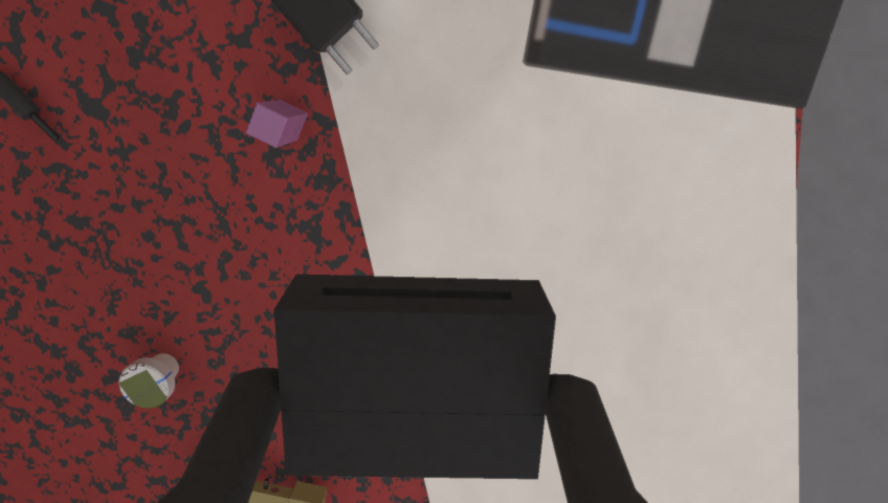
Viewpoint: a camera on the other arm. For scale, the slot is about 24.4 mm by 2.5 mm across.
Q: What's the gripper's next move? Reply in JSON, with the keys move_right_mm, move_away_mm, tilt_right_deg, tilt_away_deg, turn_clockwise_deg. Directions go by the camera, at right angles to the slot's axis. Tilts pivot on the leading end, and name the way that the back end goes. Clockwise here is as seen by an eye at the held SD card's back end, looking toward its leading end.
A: {"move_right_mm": -22.1, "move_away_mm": 21.0, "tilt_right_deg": -6, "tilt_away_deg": 0, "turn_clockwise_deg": 19}

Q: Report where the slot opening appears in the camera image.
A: [417, 293]

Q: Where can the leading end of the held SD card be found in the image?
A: [675, 89]

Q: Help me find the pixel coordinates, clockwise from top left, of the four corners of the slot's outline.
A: [323, 287], [511, 292], [513, 299], [319, 295]

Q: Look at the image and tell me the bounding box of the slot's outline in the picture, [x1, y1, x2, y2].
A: [319, 287, 513, 299]

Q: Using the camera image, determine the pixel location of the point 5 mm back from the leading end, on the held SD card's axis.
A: [696, 14]

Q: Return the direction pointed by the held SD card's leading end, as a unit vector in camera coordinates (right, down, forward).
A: [-0.15, 0.93, 0.33]

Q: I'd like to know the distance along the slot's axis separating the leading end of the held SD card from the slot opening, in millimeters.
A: 26.8

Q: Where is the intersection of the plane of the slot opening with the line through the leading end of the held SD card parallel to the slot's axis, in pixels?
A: [623, 407]

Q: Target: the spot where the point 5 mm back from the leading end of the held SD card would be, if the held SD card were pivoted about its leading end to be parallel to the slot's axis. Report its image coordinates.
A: [687, 13]
